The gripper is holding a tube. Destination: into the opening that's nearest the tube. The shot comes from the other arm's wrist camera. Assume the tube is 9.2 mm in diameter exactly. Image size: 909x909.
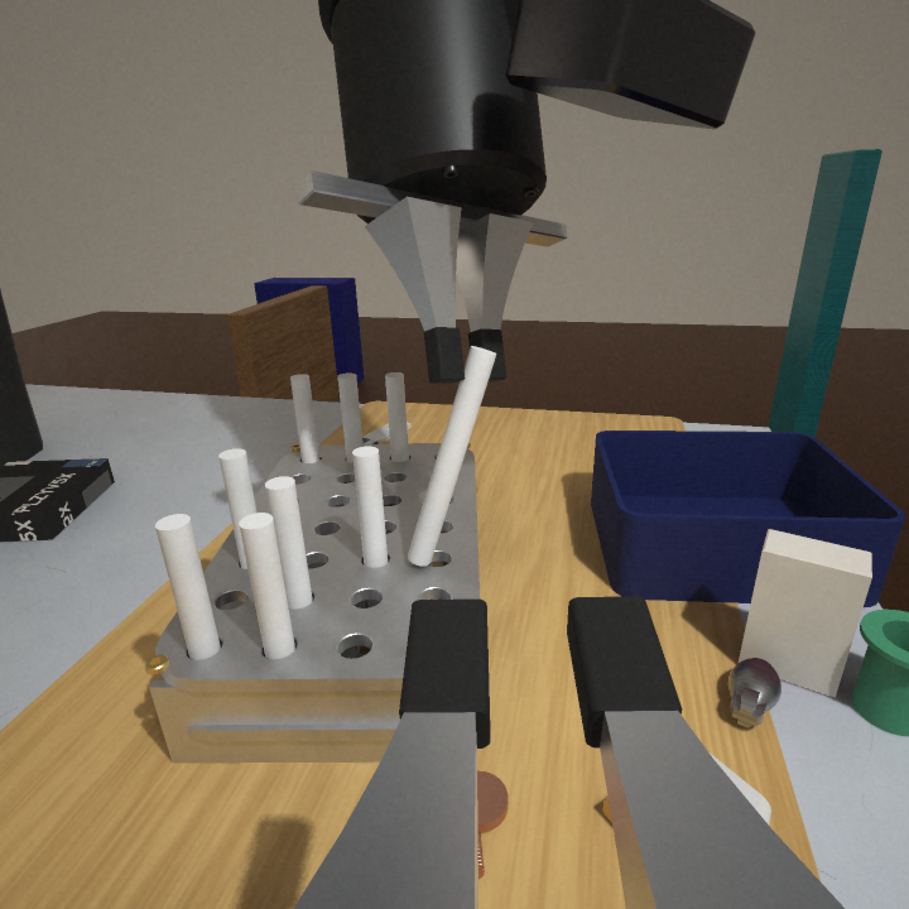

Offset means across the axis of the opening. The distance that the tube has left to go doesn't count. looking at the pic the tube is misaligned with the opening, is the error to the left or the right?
to the left
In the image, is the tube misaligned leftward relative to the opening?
Yes
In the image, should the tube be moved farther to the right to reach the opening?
Yes
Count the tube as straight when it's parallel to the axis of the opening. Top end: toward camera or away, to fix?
toward
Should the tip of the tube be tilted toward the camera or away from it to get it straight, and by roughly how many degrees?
Away from the camera, 6°
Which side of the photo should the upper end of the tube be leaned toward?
The left.
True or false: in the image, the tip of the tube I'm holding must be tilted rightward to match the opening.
True
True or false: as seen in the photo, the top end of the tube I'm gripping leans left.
False
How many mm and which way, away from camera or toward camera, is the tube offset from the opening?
2.9 mm toward the camera.
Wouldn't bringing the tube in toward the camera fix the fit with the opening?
No
